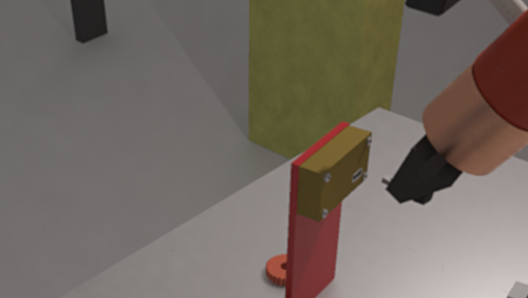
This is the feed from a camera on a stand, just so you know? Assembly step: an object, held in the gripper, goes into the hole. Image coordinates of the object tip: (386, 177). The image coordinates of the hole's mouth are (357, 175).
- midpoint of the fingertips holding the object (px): (399, 189)
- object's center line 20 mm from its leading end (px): (407, 188)
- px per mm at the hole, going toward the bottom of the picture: 1.3
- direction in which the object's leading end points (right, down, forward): [-0.66, -0.50, 0.56]
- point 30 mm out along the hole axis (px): (392, 186)
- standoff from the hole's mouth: 20.1 mm
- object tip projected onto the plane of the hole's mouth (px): (363, 169)
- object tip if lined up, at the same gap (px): (380, 182)
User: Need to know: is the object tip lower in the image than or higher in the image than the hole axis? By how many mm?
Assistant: 5.4 mm higher
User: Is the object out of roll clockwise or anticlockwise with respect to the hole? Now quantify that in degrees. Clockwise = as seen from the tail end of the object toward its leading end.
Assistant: Can't tell exactly from this view: probably between 15 deg clockwise and 17 deg anticlockwise. I'd look again from closer, or from another side.
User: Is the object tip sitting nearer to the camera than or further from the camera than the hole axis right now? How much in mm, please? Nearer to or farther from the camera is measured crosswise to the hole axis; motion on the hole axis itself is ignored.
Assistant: 7.4 mm further
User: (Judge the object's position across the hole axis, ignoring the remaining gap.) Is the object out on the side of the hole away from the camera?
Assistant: Yes
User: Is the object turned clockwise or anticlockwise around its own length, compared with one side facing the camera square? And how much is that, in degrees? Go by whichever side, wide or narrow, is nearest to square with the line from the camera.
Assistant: Unclear from this view: probably between 26 deg anticlockwise and 57 deg anticlockwise. A closer look or another angle would help.
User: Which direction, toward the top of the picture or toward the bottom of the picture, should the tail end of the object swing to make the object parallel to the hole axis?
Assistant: up
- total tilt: 9 deg
